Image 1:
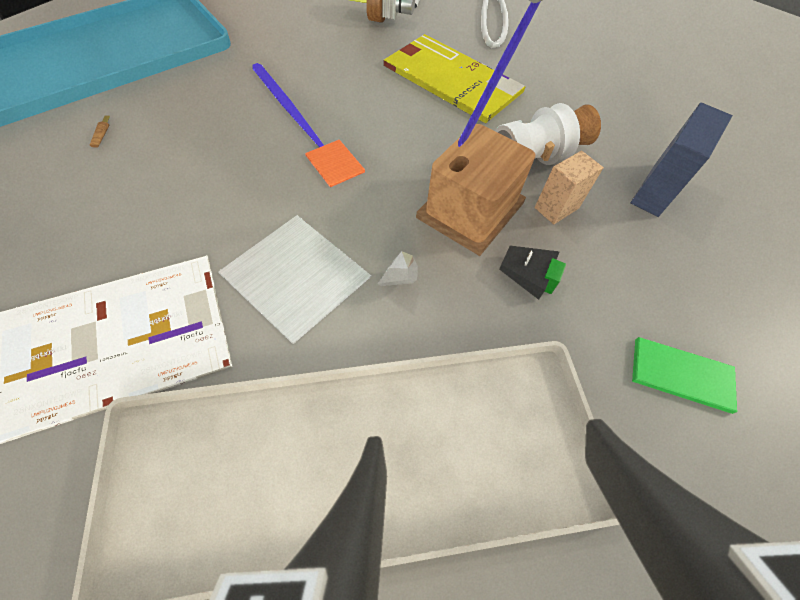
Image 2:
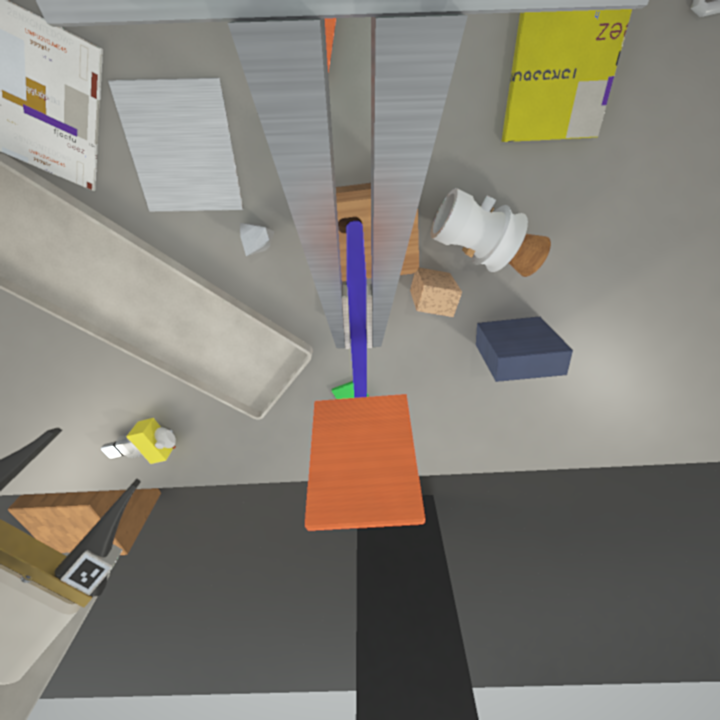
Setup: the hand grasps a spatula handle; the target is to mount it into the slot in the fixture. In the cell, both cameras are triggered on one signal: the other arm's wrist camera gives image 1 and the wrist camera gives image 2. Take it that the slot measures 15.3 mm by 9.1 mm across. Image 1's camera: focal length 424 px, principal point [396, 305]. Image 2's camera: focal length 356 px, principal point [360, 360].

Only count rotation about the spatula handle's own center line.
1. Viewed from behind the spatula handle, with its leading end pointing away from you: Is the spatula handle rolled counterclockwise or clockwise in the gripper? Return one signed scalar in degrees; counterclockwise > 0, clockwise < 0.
4
